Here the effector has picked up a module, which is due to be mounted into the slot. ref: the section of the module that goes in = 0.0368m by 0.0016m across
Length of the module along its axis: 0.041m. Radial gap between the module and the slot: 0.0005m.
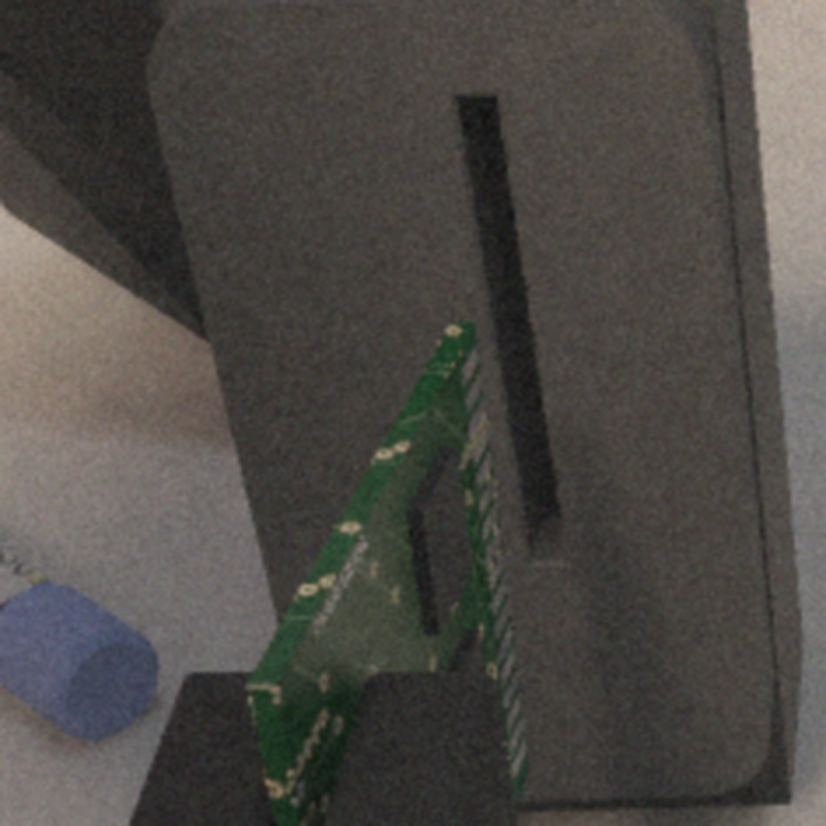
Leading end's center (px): (493, 558)
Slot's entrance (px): (514, 345)
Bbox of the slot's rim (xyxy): [455, 97, 567, 563]
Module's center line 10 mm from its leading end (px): (455, 640)
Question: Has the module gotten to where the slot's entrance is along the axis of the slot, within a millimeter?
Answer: No
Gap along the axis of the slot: 13.3 mm
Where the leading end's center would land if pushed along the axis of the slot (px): (518, 452)
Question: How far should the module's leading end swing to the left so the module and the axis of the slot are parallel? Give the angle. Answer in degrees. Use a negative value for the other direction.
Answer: 7
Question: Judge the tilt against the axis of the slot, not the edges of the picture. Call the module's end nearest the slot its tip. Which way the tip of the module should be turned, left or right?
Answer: It should be turned to the left.
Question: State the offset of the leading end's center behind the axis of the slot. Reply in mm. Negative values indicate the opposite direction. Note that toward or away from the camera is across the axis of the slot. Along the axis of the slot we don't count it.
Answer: 8.8
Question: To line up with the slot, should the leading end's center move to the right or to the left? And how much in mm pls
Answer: 2.1 mm left
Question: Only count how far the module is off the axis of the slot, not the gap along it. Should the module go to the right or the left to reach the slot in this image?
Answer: The left
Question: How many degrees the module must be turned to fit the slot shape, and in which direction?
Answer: 2° counterclockwise
